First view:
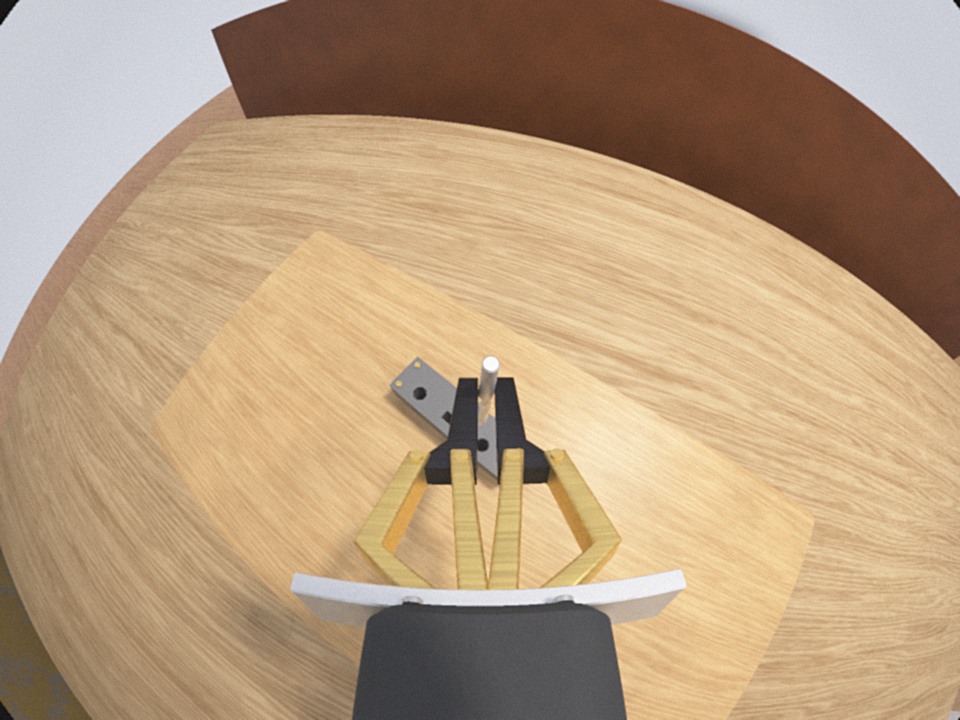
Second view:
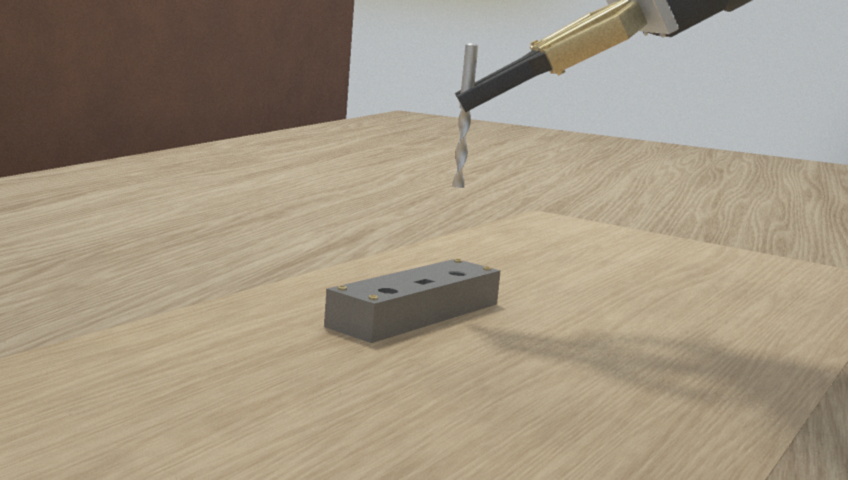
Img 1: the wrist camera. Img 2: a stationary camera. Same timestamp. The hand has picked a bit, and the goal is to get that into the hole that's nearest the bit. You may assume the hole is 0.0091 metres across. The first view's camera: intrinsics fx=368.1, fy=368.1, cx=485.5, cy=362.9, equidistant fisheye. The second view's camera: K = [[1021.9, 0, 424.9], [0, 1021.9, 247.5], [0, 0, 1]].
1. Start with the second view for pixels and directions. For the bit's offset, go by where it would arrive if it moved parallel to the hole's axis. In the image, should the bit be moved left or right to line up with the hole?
Right

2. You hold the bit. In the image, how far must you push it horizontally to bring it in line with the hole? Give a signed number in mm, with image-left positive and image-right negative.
-4.0 mm

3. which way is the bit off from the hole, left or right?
left

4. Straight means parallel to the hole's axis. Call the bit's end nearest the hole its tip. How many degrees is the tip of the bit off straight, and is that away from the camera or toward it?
3.7°, toward the camera

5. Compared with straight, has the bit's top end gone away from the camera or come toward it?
Away
